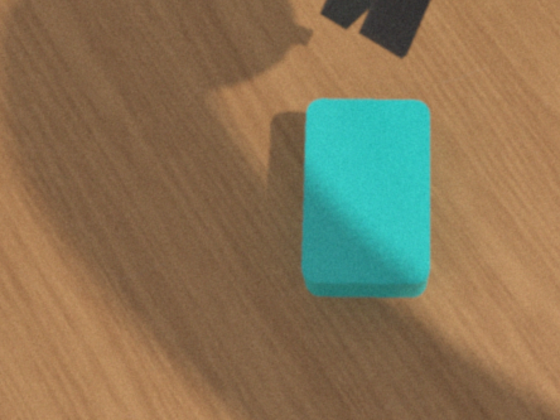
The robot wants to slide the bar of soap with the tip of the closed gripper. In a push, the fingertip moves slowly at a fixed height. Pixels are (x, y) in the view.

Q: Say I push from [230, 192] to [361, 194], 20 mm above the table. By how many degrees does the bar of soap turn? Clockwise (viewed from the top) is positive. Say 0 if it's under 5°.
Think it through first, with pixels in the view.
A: In the view, it goes mostly right.
The center of mass is at [367, 198].
The push's line passes through the center of mass.
Pushing right, through the center of mass, slides it with almost no turn.
Answer: 0
